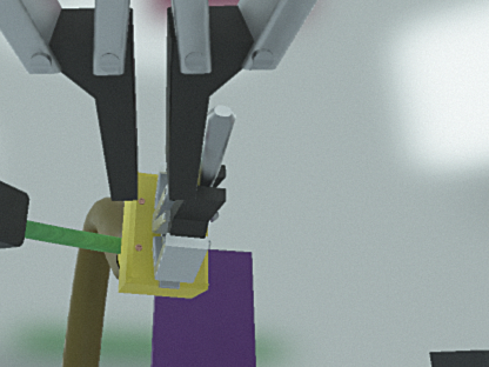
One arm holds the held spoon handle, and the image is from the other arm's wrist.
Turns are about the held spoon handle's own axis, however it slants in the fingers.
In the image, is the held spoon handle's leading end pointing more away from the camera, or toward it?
toward

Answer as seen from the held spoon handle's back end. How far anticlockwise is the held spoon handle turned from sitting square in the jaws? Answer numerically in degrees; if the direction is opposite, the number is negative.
+10.9
